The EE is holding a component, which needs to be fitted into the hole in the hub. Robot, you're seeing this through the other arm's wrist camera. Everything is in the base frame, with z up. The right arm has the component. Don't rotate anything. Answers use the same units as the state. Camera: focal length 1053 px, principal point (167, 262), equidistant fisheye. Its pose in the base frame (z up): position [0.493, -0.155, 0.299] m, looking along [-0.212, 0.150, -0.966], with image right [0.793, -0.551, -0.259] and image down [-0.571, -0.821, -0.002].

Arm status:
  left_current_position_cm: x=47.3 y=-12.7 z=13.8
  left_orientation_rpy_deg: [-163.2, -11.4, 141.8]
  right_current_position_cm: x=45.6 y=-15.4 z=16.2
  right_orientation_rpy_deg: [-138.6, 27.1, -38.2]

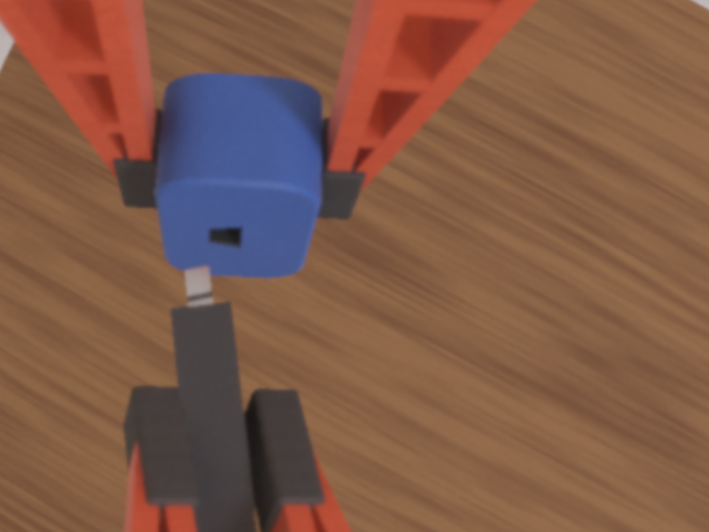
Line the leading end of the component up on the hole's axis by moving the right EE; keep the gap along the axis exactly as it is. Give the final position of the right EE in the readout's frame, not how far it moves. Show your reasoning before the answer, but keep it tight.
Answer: Now at x=45.6 y=-15.4 z=16.2
Move by x=0.0 y=-0.3 z=-0.9
x: 45.6 + 0.0 = 45.6
y: -15.4 - 0.3 = -15.7
z: 16.2 - 0.9 = 15.3
Answer: x=45.6 y=-15.7 z=15.3
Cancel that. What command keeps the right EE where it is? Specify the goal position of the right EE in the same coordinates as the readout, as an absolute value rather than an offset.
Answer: x=45.6 y=-15.4 z=16.2
